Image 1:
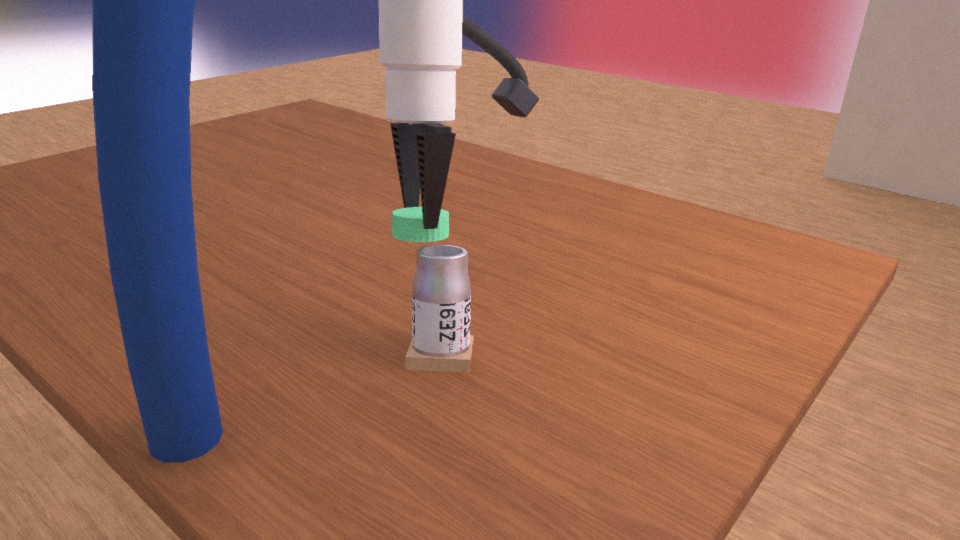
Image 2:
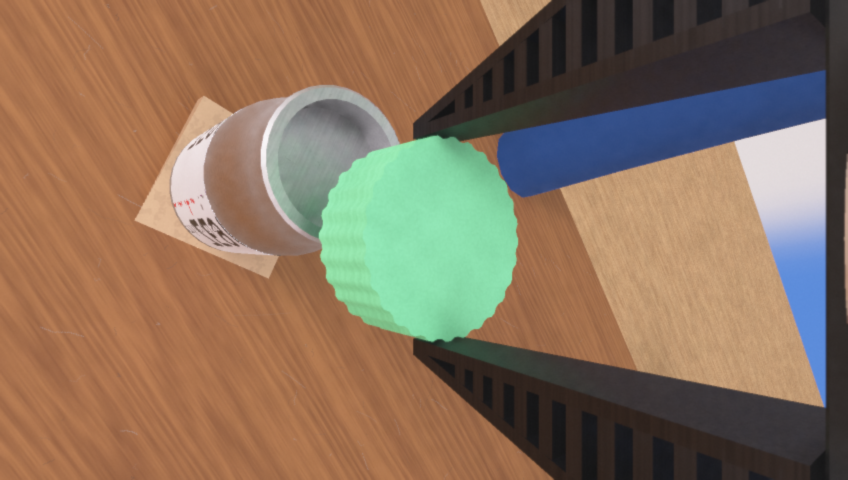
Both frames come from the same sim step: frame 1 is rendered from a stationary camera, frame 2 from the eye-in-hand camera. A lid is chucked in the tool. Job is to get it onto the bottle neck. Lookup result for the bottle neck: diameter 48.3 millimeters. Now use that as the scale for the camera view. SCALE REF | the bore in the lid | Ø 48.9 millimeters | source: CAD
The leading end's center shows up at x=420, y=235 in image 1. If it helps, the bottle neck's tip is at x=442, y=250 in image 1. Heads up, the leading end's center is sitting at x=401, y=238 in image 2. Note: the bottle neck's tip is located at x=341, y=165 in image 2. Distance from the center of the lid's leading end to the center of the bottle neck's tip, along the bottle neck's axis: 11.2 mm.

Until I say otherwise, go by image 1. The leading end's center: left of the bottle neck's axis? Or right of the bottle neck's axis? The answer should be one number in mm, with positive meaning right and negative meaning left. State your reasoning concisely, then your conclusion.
Leading end at x=420, y=235, bottle neck at x=442, y=250
Gap along the axis ≈ 11.2 mm
Pushed straight on, it lands at x=420, y=246
Its miss has a component of 21.4 px left
Scale that way ≈ 1.05 px/mm
Offset = 21.4 / 1.05 = 20.4 mm
=> -20.4
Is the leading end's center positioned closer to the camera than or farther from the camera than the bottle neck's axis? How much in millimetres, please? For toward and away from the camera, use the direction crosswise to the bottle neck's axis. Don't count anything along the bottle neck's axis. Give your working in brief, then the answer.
Image 1: leading end at x=420, y=235, bottle neck at x=442, y=250
Image 2: leading end at x=401, y=238, bottle neck at x=341, y=165
Let g be the gap along the axis, d the offset away from image 1's camera, and s the offset to the right in image 1
s ≈ -20.4 mm
In image 1 it looks 14.9 mm out along the axis: 0.97 g + 0.26 d = 14.9
In image 2 it looks 25.1 mm across the axis (down is positive): 0.81 d - 0.58 s = 25.1
Solving: g = 11.0 mm, d = 16.4 mm
=> farther, 16.4 mm
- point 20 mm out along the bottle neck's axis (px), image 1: x=442, y=230
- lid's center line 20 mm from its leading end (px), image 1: x=420, y=214
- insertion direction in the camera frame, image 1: [-0.03, 0.96, 0.29]
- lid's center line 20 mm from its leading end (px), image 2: x=445, y=238
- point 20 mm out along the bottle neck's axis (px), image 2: x=378, y=157
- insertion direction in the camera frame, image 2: [-0.62, 0.00, 0.78]
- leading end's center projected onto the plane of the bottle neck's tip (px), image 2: x=381, y=238
